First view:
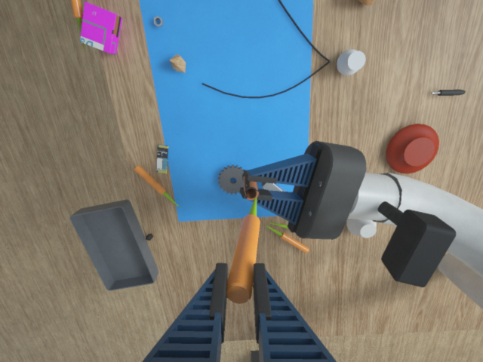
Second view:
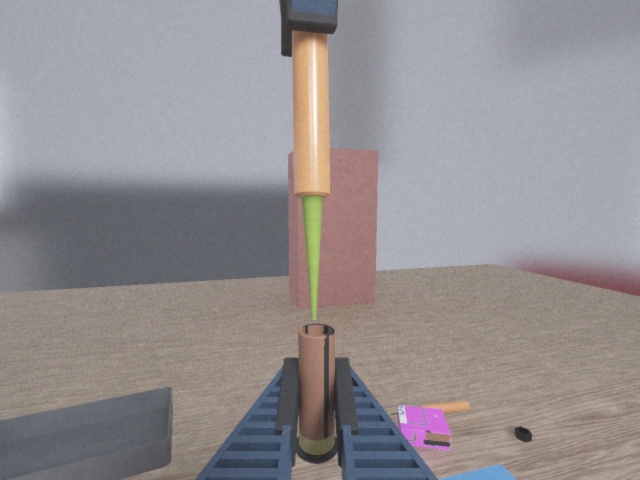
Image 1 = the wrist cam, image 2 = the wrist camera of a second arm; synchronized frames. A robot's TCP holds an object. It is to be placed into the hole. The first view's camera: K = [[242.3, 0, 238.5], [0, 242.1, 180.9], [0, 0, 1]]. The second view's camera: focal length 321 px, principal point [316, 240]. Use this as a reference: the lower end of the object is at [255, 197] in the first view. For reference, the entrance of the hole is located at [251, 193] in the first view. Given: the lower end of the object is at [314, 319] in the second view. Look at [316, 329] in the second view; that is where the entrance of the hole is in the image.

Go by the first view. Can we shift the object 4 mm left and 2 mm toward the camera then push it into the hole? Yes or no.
No. Swing the object's back end 7 degrees right, pivoting on its tip. Then make that move, and guide it straight in.
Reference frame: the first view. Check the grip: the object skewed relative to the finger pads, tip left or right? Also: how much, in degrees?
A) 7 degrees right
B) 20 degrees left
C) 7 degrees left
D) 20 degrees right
A
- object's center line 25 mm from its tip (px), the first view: [253, 210]
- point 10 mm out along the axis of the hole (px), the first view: [251, 198]
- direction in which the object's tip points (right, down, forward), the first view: [0.14, -0.34, 0.93]
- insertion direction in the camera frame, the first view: [0.01, -0.35, 0.93]
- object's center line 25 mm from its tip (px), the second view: [312, 249]
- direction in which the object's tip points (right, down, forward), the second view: [0.02, 1.00, -0.02]
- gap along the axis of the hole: 5 mm
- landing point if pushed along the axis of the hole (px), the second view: [314, 334]
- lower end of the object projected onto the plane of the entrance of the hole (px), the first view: [255, 195]
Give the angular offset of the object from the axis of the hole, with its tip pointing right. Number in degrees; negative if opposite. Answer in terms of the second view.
1
